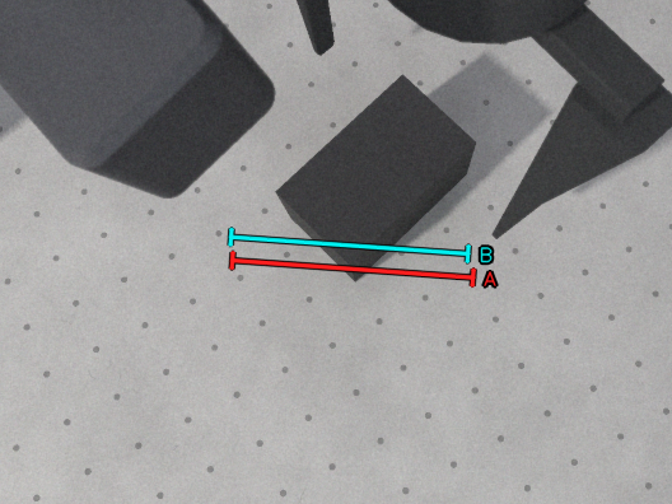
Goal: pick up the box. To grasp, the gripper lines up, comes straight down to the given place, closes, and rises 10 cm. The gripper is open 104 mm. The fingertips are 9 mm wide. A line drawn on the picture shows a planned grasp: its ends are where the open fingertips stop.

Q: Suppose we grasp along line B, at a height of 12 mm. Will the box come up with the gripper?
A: No.
